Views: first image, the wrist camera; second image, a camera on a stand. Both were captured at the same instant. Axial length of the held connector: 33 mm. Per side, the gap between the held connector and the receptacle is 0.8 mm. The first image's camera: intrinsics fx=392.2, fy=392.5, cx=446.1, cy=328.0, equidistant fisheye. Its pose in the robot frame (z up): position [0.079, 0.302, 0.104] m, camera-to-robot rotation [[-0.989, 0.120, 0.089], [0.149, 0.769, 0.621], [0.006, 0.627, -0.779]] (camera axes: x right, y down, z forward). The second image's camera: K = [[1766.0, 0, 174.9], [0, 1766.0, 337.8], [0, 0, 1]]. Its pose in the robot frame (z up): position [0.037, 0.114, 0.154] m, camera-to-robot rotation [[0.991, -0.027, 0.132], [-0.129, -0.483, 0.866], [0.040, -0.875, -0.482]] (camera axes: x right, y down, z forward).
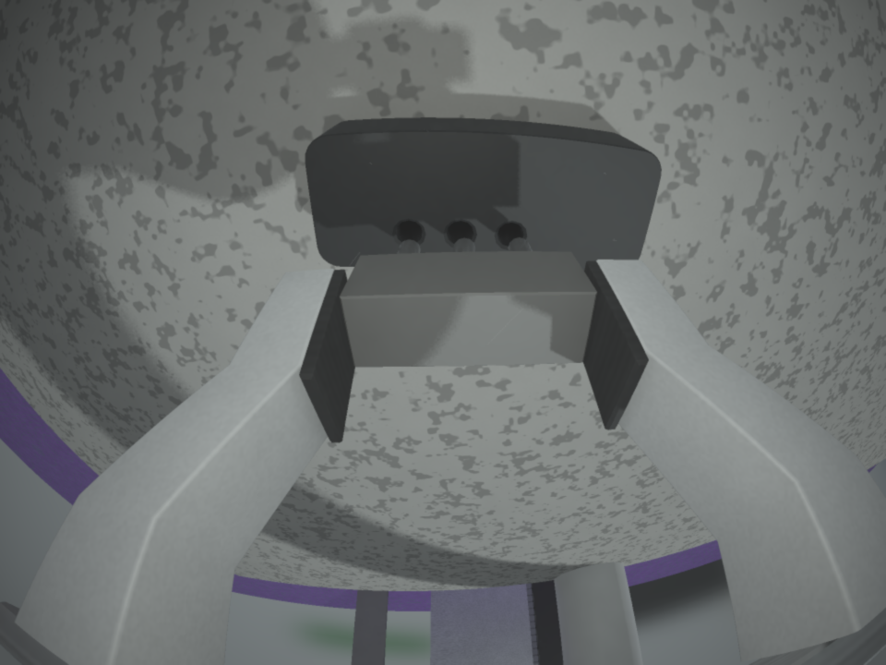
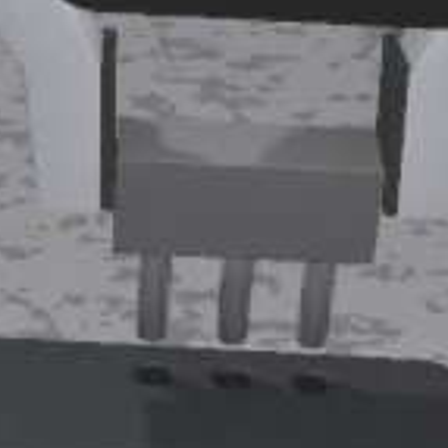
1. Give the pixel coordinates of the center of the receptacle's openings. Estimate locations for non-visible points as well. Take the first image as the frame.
x=460, y=234
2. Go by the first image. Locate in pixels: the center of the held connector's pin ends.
x=464, y=248
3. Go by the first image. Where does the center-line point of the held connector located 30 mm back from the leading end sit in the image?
x=469, y=323
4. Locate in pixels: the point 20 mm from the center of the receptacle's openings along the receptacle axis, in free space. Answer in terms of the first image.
x=464, y=279
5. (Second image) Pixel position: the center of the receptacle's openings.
x=233, y=377
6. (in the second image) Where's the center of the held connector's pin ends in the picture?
x=231, y=336
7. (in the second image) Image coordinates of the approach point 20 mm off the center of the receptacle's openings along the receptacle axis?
x=240, y=259
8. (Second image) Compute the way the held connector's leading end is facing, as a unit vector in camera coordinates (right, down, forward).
[-0.06, 0.83, 0.55]
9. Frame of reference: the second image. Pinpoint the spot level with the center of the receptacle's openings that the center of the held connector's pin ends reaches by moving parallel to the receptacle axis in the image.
x=228, y=377
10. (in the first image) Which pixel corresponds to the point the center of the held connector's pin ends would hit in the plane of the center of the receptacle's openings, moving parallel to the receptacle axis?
x=463, y=234
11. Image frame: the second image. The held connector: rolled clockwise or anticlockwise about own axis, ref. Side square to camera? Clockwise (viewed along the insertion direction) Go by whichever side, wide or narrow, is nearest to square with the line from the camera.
anticlockwise
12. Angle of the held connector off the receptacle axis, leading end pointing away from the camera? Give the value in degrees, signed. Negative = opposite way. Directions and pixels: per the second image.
+5
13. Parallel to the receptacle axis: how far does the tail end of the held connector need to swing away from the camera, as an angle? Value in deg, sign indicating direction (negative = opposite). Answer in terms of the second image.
+5
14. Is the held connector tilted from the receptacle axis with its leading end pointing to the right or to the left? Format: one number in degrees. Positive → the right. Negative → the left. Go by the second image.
-1
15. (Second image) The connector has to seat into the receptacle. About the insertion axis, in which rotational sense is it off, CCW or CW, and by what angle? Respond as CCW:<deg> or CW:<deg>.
CCW:3
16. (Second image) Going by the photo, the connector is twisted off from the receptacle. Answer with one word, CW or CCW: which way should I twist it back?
CW
